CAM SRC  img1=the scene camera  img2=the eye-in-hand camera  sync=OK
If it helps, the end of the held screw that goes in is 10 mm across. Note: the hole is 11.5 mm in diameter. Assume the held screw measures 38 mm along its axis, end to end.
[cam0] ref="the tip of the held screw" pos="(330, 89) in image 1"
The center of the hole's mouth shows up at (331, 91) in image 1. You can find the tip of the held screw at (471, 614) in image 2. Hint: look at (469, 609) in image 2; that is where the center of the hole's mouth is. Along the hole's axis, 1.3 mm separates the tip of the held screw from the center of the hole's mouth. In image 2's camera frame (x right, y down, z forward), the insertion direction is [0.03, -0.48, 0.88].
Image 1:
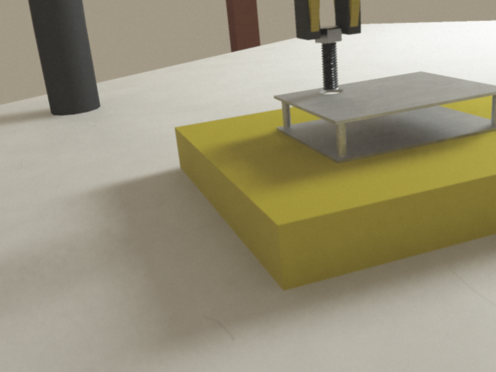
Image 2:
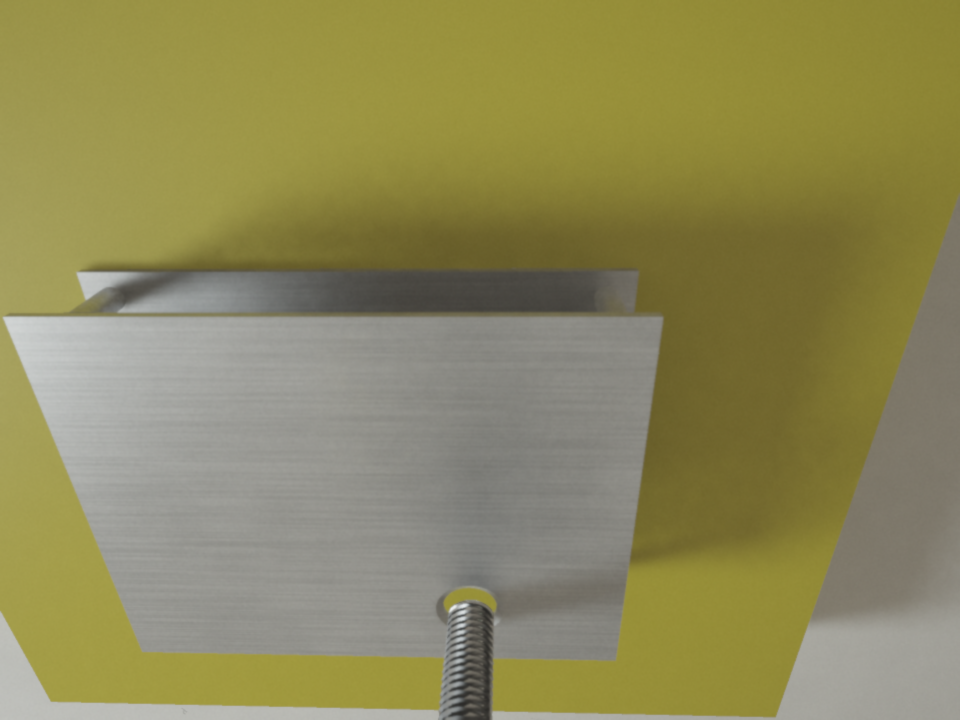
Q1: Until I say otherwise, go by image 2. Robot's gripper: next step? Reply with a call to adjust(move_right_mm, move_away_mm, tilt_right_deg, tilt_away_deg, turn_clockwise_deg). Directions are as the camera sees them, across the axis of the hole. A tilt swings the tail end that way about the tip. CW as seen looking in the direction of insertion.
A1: adjust(-0.4, 0.0, 0, 0, 0)
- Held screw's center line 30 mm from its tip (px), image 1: (328, 40)
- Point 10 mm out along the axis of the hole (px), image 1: (330, 75)
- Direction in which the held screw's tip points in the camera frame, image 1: [0.09, 0.94, 0.34]
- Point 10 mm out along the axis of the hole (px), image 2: (467, 651)
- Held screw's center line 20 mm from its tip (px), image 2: (466, 705)
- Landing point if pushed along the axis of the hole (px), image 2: (471, 609)
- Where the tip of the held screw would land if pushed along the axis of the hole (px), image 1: (330, 91)
